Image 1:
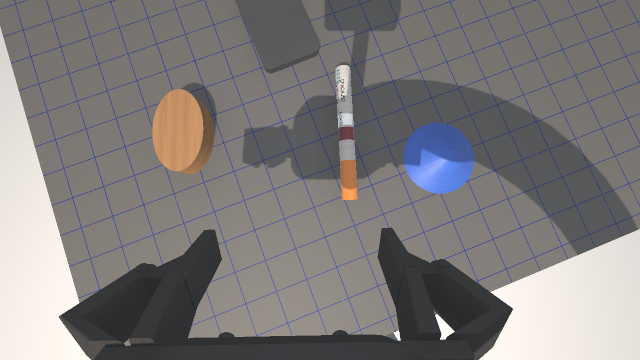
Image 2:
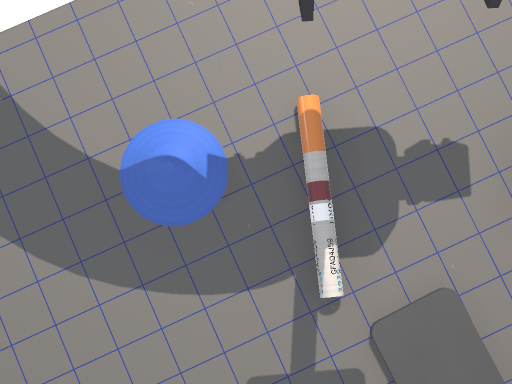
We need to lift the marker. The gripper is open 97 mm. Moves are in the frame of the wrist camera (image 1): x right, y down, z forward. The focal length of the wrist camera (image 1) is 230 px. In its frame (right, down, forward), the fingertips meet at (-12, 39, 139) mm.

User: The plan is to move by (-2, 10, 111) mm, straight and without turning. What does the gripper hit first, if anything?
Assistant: The table

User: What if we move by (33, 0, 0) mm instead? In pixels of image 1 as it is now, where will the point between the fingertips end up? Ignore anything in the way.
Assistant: (354, 244)

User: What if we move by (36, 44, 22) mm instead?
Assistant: (354, 298)
